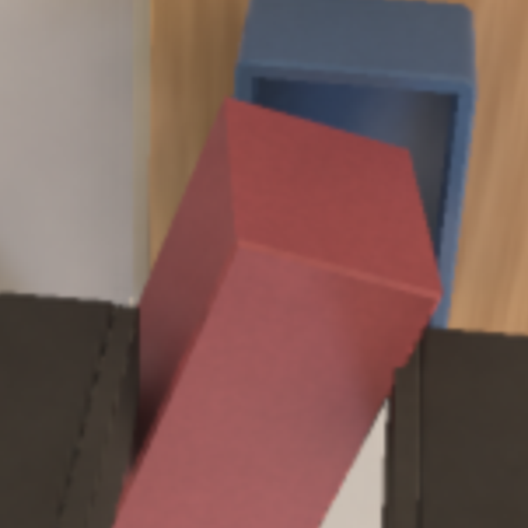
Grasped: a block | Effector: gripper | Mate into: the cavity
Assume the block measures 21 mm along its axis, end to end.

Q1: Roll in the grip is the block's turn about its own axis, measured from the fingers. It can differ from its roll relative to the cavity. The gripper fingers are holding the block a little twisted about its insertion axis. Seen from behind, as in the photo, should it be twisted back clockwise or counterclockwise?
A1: Counterclockwise
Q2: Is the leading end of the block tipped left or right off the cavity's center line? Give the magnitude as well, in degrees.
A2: left, 8°
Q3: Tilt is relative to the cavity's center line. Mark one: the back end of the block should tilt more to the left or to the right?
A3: left
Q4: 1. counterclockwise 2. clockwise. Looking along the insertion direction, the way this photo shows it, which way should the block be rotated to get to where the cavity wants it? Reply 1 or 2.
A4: 1
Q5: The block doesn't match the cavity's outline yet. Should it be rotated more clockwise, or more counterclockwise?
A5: It should be rotated more counterclockwise.
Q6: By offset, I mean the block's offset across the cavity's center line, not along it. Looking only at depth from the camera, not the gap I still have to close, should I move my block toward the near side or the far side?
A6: Toward the near side.
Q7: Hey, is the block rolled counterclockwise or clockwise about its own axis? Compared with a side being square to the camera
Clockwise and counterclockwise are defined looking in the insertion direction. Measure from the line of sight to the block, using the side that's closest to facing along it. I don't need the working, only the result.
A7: clockwise
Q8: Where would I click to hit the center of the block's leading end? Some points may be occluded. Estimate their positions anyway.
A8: (252, 265)
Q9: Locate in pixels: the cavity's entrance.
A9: (342, 241)
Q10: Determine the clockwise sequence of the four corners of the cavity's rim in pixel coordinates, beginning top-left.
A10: (251, 76), (459, 93), (423, 388), (238, 373)
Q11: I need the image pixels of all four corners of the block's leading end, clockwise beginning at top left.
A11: (227, 99), (401, 149), (273, 411), (111, 373)
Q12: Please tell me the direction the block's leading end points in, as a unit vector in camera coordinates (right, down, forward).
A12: [-0.10, -0.52, 0.85]
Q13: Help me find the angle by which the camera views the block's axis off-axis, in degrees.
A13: 37°
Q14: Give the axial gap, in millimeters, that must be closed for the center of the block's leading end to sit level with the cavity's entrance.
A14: 3.1 mm
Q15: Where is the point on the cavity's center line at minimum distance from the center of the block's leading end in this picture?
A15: (341, 261)
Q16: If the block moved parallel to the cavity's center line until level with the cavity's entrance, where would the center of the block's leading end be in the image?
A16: (255, 244)
